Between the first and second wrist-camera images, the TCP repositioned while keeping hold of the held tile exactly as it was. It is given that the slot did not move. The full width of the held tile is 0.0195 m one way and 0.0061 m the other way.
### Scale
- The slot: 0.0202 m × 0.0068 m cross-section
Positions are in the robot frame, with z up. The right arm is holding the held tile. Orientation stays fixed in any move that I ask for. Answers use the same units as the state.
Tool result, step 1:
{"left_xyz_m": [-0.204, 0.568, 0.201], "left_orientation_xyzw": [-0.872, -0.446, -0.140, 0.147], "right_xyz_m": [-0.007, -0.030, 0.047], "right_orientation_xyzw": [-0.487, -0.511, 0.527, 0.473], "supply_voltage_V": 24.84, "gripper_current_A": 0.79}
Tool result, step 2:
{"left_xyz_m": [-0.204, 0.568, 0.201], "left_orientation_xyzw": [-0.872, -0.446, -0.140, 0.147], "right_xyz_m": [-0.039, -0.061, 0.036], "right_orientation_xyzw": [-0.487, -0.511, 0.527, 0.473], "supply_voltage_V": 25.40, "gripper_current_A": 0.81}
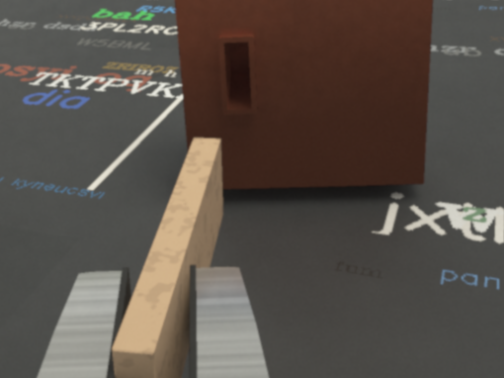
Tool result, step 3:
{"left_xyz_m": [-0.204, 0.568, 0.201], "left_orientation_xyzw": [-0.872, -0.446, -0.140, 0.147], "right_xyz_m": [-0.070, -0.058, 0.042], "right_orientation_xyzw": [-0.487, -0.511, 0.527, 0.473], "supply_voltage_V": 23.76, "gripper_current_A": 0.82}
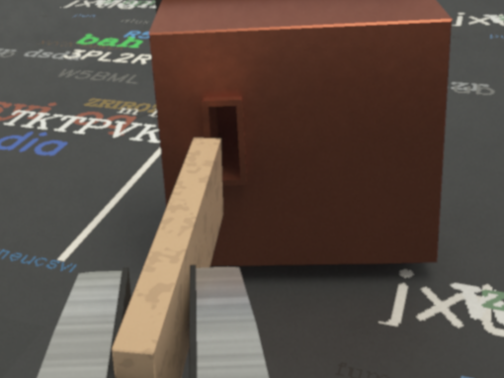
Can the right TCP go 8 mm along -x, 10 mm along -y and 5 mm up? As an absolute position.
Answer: [-0.078, -0.068, 0.047]
